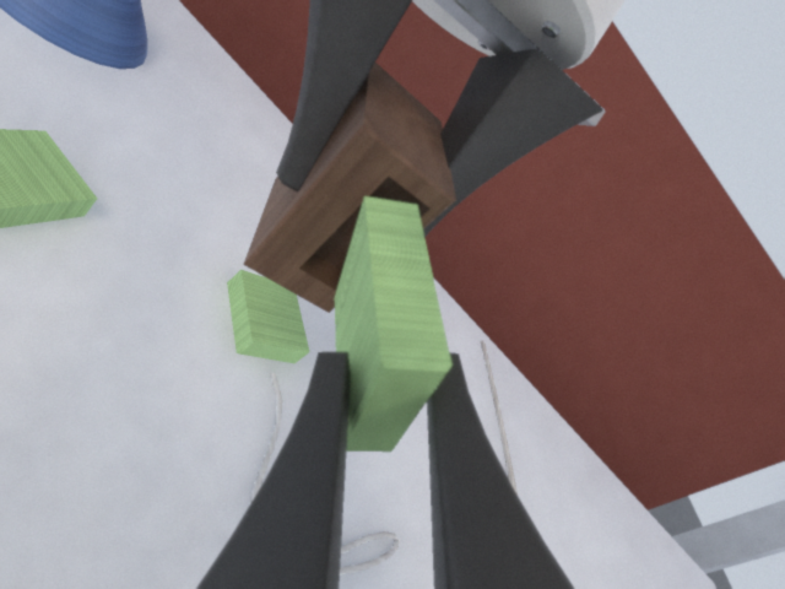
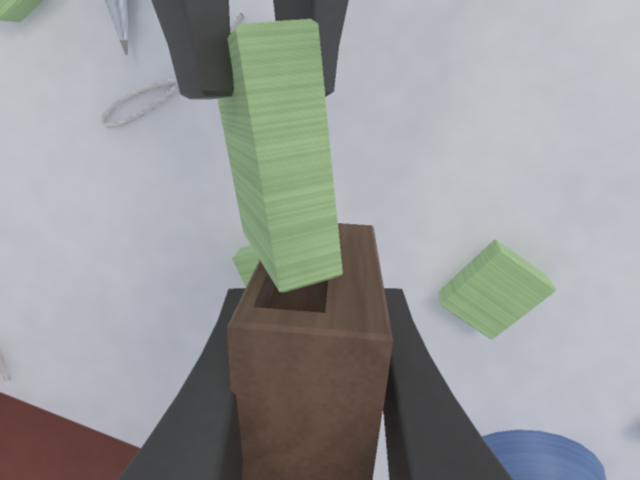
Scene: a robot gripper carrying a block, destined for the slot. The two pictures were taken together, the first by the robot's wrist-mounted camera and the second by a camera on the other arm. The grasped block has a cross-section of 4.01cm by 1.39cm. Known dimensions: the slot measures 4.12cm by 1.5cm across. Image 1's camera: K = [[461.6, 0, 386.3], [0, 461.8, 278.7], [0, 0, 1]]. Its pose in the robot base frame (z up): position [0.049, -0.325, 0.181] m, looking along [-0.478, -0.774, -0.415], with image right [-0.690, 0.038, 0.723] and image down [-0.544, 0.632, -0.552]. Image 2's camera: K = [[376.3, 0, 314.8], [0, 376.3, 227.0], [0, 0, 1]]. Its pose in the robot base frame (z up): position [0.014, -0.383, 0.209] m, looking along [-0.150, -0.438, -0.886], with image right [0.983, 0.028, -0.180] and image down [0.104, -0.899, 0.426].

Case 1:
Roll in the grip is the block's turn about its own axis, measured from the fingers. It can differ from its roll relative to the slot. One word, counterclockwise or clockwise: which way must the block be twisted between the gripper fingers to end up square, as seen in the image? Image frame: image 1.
counterclockwise
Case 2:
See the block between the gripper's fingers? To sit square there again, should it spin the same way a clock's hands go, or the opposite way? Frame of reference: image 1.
It should spin the opposite way to a clock's hands, by 15°.
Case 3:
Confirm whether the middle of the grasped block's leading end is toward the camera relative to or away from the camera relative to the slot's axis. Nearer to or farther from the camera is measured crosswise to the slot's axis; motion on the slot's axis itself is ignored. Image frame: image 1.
away
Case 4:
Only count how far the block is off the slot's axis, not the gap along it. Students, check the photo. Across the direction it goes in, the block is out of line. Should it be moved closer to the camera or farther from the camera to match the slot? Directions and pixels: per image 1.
Closer
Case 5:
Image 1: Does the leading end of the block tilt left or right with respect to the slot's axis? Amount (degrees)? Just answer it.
left, 6°
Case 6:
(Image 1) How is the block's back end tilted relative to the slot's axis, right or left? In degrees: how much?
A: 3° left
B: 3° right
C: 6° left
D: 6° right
D
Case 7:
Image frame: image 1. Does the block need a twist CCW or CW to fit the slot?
It needs a 26° twist CW.
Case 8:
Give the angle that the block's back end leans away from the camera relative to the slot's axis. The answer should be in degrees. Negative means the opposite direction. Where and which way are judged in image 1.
6
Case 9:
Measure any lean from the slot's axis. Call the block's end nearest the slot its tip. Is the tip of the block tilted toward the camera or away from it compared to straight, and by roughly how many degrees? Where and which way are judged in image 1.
Toward the camera, 6°
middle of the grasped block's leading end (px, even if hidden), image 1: (371, 253)
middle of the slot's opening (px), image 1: (361, 240)
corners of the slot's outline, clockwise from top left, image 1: (388, 175), (430, 208), (338, 292), (298, 268)
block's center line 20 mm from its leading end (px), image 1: (377, 309)
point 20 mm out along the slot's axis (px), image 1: (357, 288)
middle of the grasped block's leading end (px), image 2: (285, 252)
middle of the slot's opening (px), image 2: (300, 263)
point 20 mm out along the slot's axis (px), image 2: (302, 188)
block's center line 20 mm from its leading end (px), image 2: (273, 175)
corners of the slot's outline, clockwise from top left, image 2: (284, 230), (332, 234), (325, 313), (253, 307)
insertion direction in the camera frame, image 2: [-0.04, 0.92, 0.38]
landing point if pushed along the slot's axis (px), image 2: (285, 262)
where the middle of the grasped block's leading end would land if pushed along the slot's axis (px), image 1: (372, 247)
